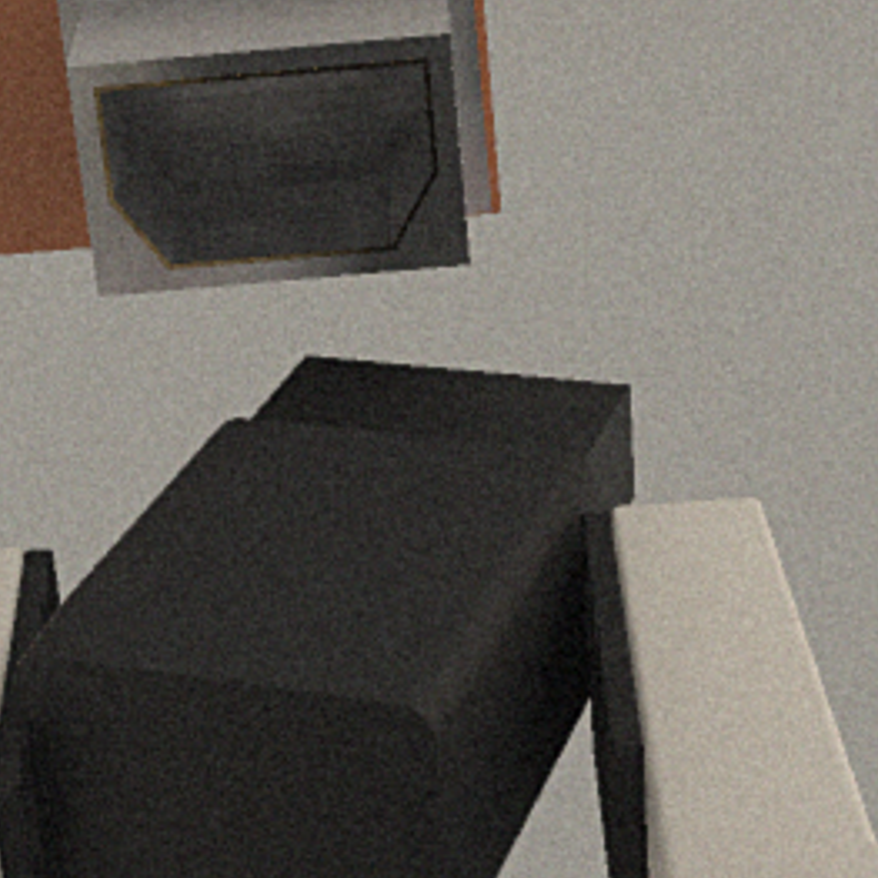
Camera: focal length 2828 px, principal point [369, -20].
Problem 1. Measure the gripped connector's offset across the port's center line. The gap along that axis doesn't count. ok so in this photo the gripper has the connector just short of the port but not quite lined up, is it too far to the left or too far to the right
too far to the right

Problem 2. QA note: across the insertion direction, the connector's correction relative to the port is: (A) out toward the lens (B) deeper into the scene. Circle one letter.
A

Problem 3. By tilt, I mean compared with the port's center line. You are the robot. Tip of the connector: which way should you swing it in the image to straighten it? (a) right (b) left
b

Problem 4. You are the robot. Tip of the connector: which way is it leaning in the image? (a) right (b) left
a
